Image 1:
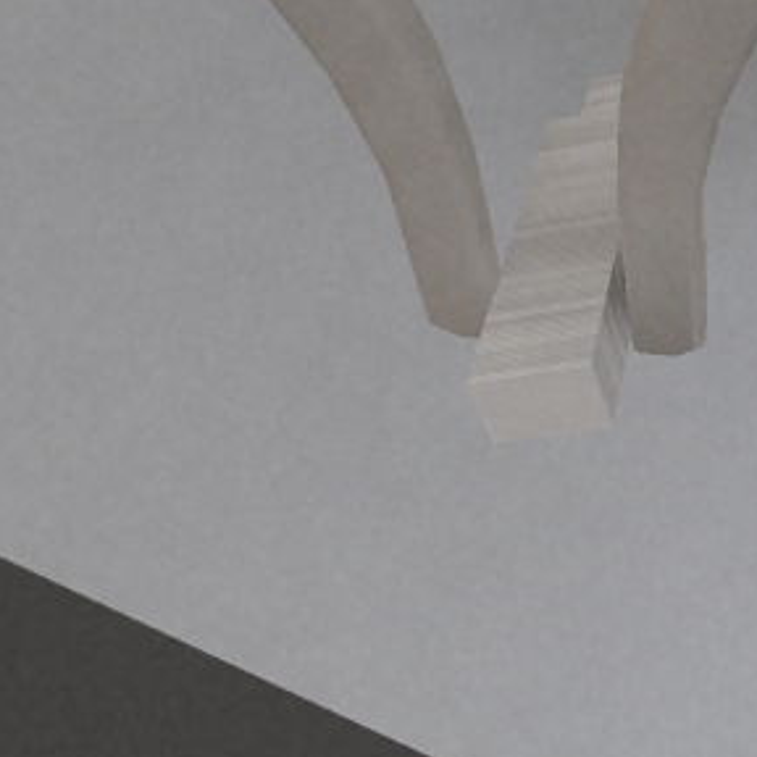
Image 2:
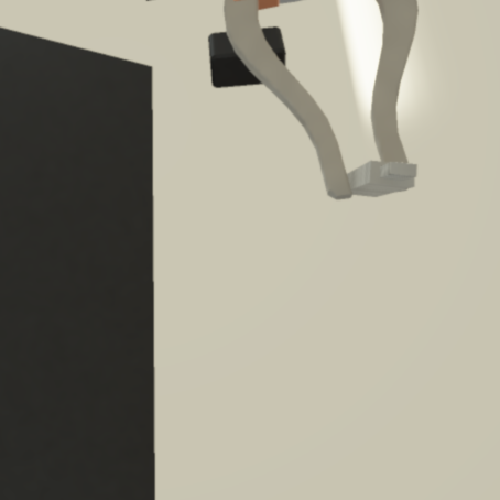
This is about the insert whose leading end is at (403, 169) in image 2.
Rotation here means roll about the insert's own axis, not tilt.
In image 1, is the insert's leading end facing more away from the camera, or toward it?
away
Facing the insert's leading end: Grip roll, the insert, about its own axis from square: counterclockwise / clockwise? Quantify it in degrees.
14.9 deg clockwise
